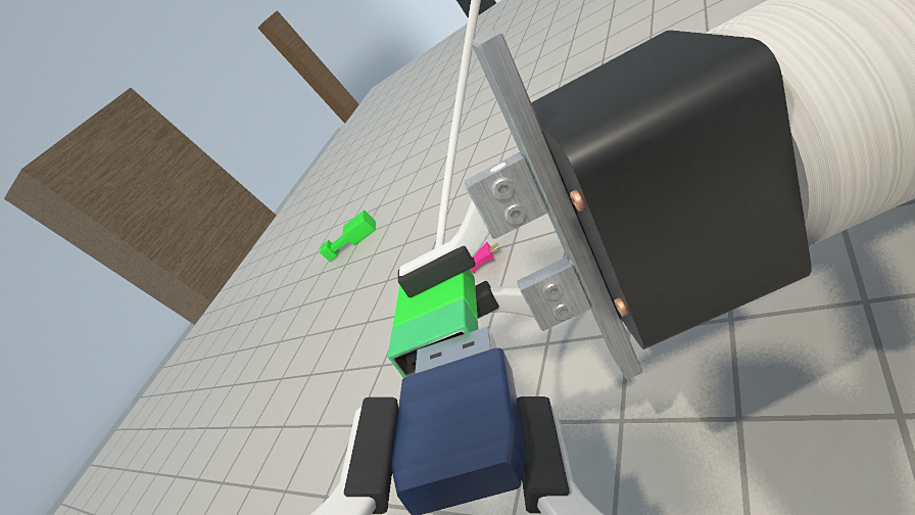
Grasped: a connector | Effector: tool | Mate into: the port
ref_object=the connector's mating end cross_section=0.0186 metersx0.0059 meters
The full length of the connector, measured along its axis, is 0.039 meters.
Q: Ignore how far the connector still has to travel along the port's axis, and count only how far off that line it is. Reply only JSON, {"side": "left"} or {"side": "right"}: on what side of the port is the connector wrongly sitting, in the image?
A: {"side": "right"}
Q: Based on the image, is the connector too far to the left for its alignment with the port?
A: No
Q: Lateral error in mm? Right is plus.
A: 6 mm
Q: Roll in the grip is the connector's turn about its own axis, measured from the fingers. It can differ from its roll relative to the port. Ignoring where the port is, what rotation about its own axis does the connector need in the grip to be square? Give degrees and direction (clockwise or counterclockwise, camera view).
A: 22° clockwise
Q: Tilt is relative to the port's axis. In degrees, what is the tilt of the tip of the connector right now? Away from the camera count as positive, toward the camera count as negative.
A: +2°
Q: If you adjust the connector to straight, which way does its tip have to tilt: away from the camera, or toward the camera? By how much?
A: Toward the camera, 2 degrees
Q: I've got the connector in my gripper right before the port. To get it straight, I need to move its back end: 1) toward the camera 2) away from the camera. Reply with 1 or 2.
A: 2
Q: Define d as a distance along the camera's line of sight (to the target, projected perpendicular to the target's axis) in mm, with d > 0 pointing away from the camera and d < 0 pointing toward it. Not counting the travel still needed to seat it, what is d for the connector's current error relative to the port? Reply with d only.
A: -3
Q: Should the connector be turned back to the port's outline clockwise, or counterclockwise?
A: counterclockwise
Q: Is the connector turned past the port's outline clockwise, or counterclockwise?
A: clockwise
